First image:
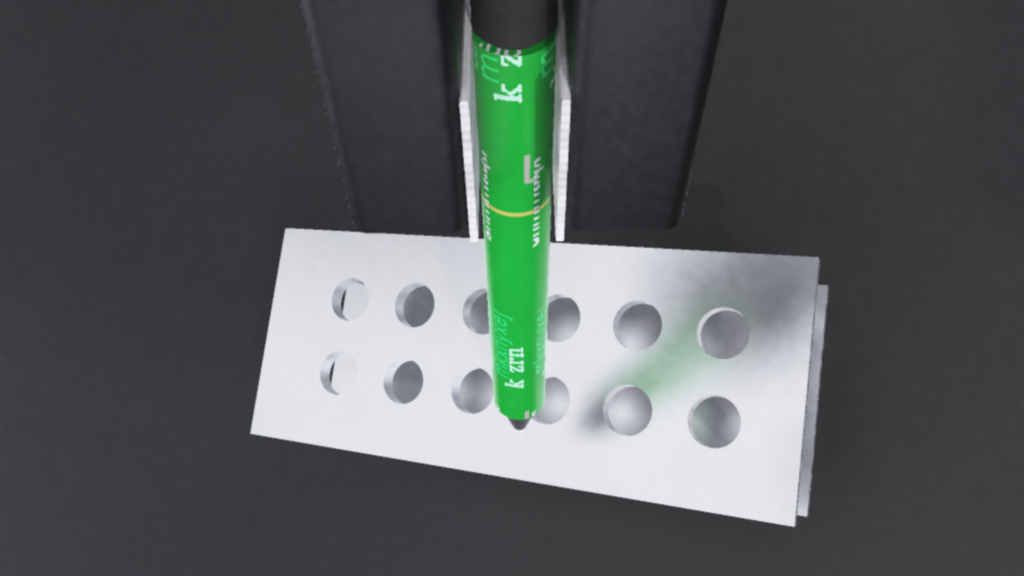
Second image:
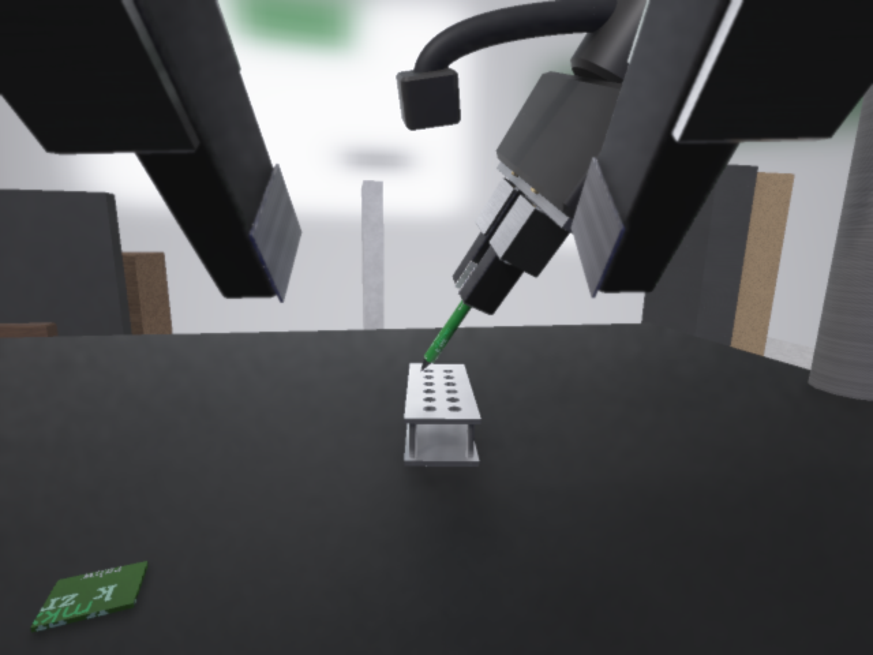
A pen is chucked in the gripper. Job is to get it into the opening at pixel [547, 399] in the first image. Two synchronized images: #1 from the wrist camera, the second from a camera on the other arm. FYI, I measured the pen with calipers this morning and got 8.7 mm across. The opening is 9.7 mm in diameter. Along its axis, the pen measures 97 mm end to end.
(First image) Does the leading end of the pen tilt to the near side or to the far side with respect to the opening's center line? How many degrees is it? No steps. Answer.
Far side, 18°
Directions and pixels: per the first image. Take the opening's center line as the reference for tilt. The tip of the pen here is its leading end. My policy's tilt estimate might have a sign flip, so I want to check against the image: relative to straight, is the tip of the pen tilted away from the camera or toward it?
The tip is tilted away from the camera.
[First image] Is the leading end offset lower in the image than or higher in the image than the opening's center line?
Lower
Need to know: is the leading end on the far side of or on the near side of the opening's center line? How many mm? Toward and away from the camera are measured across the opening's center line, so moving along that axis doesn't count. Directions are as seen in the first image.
Near side, 1.1 mm
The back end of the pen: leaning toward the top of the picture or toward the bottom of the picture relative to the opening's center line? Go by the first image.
Up
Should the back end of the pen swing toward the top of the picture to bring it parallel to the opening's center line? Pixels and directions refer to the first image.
No
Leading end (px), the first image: (519, 432)
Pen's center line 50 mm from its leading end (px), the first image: (517, 259)
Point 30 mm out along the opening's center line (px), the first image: (485, 389)
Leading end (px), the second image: (420, 371)
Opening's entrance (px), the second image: (429, 391)
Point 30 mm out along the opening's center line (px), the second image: (429, 351)
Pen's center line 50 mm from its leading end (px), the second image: (456, 318)
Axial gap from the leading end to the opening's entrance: 15.4 mm
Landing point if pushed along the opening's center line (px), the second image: (420, 391)
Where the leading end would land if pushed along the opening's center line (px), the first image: (548, 434)
